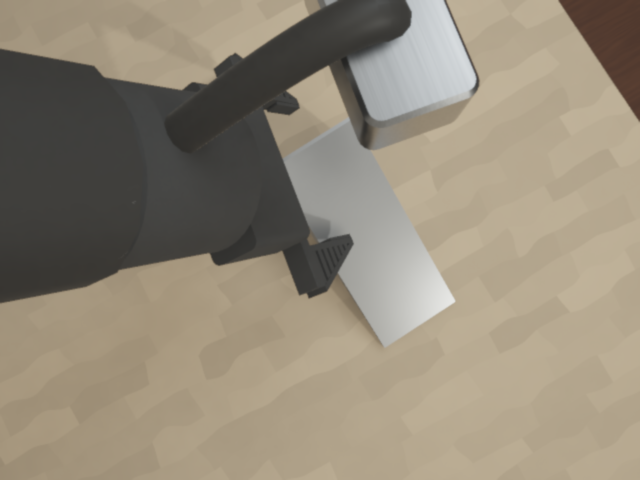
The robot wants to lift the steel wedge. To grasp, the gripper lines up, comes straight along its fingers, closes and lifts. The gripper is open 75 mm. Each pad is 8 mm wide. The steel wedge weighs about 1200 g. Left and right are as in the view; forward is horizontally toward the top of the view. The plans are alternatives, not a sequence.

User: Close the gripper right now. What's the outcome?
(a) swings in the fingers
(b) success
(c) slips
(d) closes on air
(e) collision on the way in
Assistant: c

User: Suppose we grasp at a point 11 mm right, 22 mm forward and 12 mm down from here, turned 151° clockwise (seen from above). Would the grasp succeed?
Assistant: No
